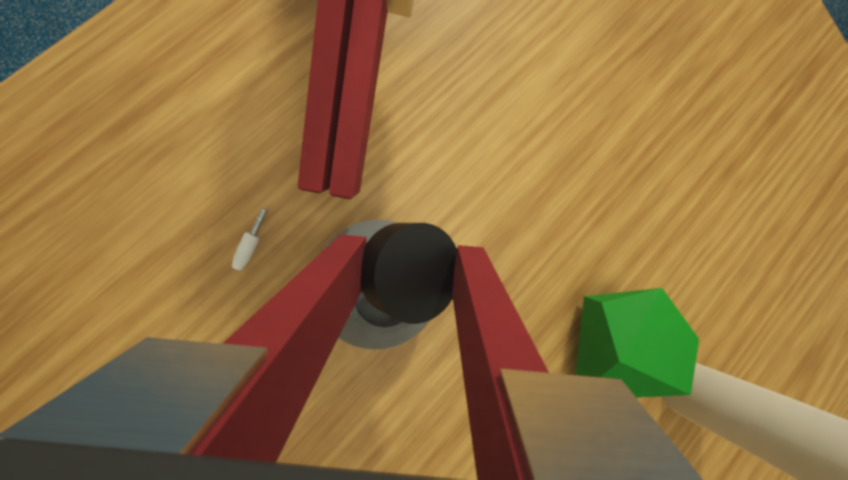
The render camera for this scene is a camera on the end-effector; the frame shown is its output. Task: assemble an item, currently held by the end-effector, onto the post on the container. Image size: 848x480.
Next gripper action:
Tilt the item's rear end 20.3 degrees left and 2.4 degrees up in the image, pivoting on its leading end. Move the item 5.2 mm left and 14.3 mm down in the image. Then guide it straight on.
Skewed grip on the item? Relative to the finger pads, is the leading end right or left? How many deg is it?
33.3 degrees left
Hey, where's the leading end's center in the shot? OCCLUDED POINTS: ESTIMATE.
(401, 268)
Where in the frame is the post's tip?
(386, 295)
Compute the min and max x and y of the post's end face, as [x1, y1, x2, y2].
[348, 258, 422, 332]
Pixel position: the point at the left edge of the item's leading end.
(357, 271)
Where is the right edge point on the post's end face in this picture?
(422, 294)
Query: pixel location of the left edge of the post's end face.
(348, 297)
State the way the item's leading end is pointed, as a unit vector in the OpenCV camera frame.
[-0.54, -0.05, 0.84]
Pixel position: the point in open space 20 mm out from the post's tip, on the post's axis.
(391, 303)
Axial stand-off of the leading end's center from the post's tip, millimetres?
Unclear from nearly end-on: probably 0 to 17 mm. A look from the side would settle it.
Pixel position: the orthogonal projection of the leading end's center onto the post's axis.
(390, 300)
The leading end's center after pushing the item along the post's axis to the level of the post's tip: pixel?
(397, 265)
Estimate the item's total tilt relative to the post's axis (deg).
20.5
